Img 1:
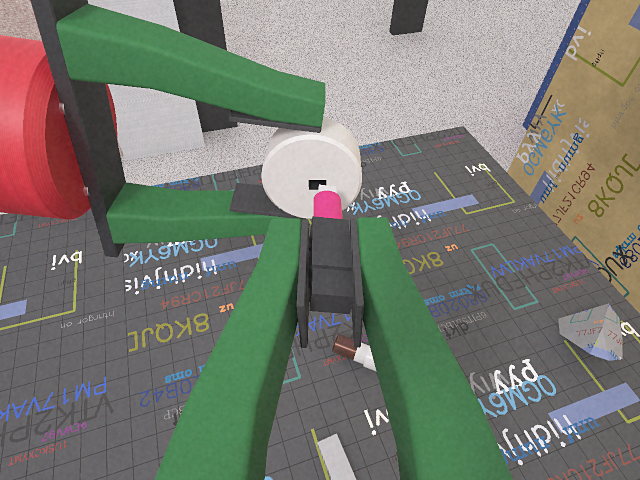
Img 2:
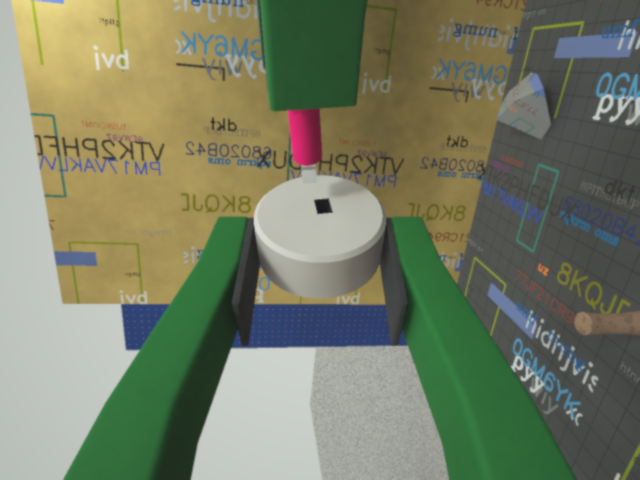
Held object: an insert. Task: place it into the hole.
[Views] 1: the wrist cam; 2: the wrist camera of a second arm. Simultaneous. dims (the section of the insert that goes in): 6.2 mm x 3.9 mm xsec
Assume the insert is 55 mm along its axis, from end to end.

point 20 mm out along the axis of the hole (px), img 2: [323, 146]
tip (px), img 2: [309, 177]
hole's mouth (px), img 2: [323, 206]
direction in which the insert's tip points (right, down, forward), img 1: [-0.01, -0.63, 0.78]
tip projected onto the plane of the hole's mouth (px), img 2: [310, 199]
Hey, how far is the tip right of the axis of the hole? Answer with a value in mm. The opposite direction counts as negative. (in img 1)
3.4
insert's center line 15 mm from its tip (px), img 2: [305, 129]
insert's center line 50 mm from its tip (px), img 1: [330, 289]
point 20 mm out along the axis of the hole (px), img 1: [315, 218]
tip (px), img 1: [326, 189]
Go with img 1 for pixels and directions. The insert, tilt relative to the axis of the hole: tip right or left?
left
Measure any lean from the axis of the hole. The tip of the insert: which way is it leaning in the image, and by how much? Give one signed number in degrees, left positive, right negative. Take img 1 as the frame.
2.0°
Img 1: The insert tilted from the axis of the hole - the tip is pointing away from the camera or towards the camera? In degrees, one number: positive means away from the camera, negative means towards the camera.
3.3
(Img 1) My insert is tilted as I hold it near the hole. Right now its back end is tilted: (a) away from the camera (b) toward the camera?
b
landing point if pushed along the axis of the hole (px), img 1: [327, 177]
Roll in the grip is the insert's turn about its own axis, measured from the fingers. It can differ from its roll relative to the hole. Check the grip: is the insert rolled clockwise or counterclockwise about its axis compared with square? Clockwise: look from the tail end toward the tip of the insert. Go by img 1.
clockwise
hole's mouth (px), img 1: [317, 184]
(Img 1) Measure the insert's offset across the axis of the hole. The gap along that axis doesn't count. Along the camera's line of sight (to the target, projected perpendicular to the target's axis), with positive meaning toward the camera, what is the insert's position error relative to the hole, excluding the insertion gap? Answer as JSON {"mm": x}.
{"mm": 3.6}
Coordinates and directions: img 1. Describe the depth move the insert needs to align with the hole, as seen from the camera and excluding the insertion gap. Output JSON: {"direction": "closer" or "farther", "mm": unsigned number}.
{"direction": "farther", "mm": 3.6}
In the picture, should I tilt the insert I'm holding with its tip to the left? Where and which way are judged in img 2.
Yes
